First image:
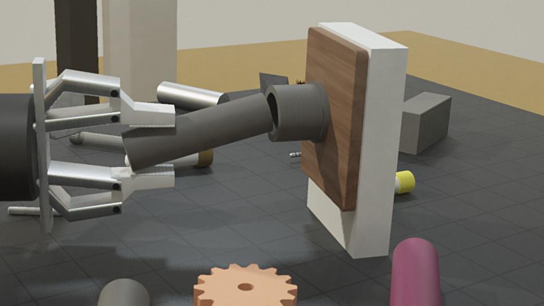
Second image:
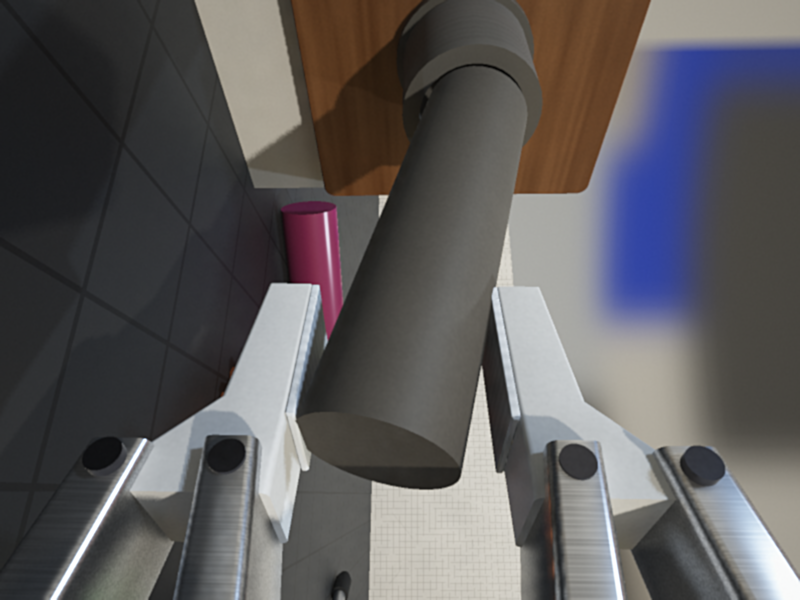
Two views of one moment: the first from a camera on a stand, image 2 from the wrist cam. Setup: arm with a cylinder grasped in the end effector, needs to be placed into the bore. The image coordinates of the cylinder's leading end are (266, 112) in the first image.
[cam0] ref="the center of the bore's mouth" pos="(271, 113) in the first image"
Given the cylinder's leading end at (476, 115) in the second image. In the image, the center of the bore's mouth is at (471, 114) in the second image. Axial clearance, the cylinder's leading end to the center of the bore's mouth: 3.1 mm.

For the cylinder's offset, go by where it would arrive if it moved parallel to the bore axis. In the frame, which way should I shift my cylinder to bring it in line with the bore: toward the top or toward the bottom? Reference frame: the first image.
bottom

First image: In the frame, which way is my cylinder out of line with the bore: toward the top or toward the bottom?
top

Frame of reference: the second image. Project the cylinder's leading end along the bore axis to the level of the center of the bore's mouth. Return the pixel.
(475, 108)

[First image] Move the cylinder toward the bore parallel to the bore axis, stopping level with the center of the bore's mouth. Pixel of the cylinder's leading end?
(270, 111)

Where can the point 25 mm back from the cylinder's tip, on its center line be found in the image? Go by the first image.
(228, 123)

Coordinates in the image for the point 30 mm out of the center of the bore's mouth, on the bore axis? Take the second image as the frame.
(481, 190)

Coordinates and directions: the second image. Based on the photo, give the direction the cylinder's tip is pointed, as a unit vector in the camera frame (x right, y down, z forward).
[0.25, -0.76, 0.59]

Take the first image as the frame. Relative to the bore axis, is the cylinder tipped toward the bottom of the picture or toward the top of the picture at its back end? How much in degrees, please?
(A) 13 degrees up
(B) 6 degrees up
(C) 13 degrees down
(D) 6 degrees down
C

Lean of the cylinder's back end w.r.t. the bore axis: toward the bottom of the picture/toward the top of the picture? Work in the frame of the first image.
down

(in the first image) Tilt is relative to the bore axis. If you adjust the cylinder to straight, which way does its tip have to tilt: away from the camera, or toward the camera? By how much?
Away from the camera, 4 degrees

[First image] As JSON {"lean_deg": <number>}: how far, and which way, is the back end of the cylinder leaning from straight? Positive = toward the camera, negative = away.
{"lean_deg": -4}

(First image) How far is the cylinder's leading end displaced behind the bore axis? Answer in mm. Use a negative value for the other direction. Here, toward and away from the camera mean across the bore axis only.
1.4

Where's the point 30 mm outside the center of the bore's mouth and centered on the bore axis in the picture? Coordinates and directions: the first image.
(224, 115)

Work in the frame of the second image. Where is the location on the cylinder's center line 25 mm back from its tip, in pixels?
(457, 177)
